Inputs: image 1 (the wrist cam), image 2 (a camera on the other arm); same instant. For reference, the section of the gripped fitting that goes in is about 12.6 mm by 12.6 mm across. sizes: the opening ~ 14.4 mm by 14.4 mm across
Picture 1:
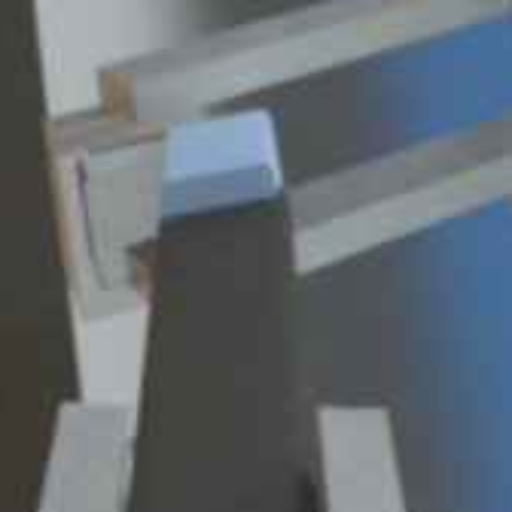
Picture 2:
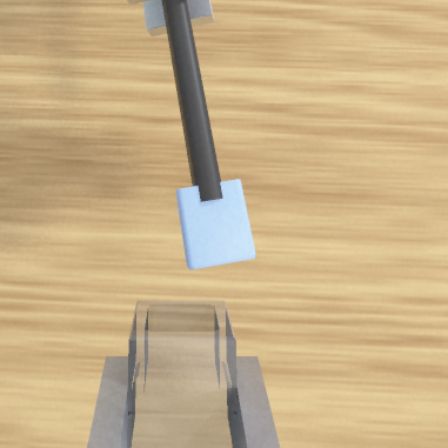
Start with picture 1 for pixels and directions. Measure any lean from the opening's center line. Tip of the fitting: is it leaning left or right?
Right.

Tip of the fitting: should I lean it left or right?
Left.

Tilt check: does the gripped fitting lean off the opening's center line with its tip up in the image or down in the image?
Up
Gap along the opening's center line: 12 mm
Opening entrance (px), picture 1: (148, 220)
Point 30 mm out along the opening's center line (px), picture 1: (194, 305)
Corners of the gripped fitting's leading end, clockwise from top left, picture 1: (167, 128), (265, 109), (283, 207), (185, 226)
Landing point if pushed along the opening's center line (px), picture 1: (204, 143)

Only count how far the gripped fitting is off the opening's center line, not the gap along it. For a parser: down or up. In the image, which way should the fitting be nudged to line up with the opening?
down
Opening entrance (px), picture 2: (181, 317)

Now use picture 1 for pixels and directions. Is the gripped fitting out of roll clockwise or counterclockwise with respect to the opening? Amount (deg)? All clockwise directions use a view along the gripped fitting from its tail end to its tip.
Counterclockwise, 1 degree
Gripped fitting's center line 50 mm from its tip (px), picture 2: (178, 29)
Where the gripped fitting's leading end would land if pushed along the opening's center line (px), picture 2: (221, 335)
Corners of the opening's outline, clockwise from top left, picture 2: (148, 304), (214, 304), (219, 331), (144, 331)
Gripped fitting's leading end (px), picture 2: (220, 263)
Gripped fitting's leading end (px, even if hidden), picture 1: (225, 167)
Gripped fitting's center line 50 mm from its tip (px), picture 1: (221, 459)
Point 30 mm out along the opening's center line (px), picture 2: (181, 164)

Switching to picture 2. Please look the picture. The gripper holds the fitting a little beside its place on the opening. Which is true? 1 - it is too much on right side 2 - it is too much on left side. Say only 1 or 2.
1

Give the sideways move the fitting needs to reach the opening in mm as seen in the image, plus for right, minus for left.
-8 mm
